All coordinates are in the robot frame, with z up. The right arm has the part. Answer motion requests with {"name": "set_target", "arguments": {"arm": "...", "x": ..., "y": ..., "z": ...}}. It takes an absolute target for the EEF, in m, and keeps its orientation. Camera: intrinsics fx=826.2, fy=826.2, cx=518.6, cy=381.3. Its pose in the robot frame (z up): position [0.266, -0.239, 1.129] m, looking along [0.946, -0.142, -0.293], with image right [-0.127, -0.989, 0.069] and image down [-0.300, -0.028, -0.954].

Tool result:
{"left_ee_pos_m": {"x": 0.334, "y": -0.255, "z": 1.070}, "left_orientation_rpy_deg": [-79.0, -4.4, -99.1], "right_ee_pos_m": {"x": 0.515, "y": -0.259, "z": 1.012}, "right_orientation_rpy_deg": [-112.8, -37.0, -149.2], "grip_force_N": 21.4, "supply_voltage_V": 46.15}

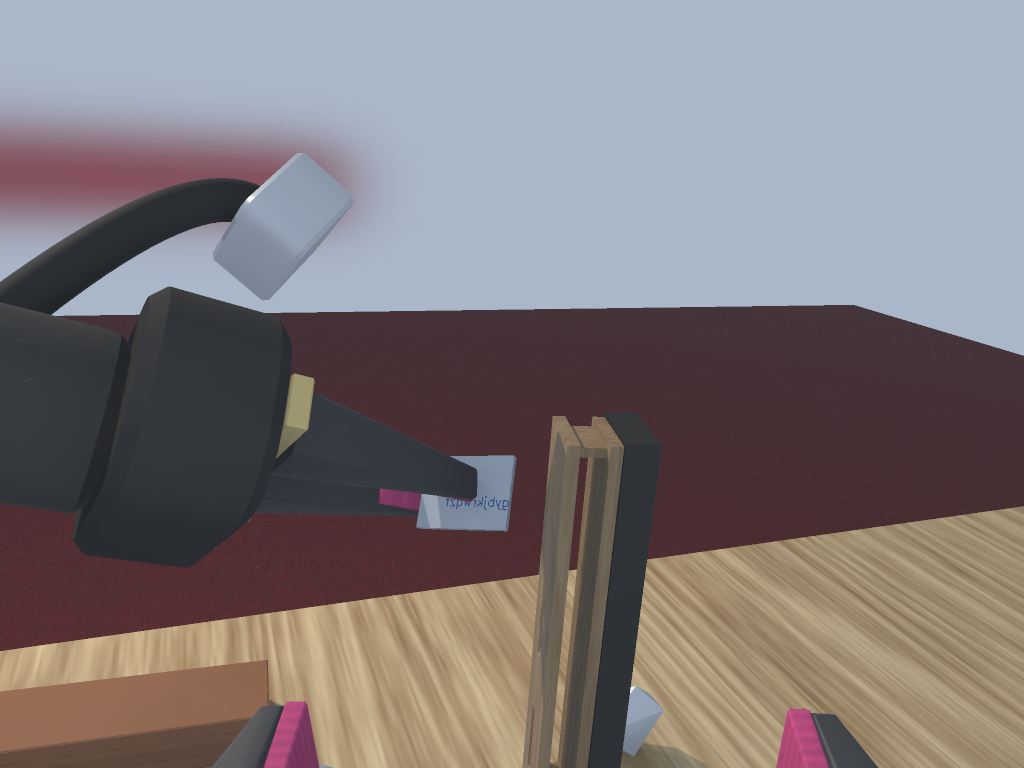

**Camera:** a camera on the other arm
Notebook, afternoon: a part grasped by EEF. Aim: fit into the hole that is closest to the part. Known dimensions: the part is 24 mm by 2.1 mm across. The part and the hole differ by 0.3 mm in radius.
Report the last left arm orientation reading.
[-79.0, -4.4, -99.1]
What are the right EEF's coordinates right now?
{"x": 0.515, "y": -0.259, "z": 1.012}
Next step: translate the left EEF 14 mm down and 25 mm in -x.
{"name": "set_target", "arguments": {"arm": "left", "x": 0.309, "y": -0.255, "z": 1.056}}
